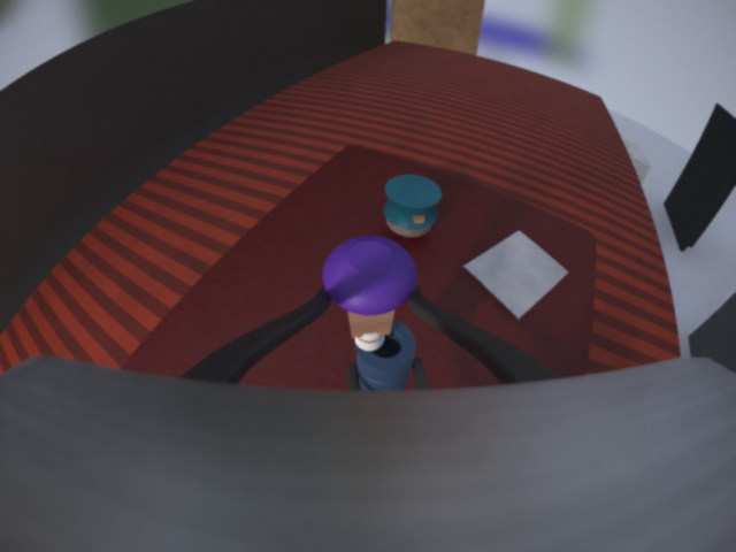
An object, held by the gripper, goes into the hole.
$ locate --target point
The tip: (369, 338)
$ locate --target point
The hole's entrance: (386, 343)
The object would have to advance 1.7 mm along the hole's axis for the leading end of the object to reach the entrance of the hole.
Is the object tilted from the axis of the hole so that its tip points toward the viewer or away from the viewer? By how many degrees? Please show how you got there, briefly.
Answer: Tip at (369, 338)
50 mm back along its center line: (369, 283)
If it were straight, that would be at (369, 276)
The difference has a component of 6.8 px toward the viewer
At about 1.75 px/mm, that's 6.8 / 1.75 = 3.9 mm
Its back end leans asin(3.9 / 50) = 4° that way, so its tip points away from the viewer
Answer: away, 4°

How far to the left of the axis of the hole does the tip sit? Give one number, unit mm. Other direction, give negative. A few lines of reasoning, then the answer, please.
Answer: Tip at (369, 338), hole at (386, 343)
Gap along the axis ≈ 1.7 mm
Pushed straight in, it lands at (369, 340)
Its miss has a component of 16.7 px to the left
Scale that way ≈ 1.83 px/mm
Offset = 16.7 / 1.83 = 9.1 mm
Answer: 9.1
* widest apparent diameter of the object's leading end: 27 px
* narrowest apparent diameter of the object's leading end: 24 px
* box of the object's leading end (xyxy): [355, 326, 383, 350]
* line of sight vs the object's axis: 28°
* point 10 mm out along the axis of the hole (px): (386, 333)
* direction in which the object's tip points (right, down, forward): [0.00, 0.62, 0.79]
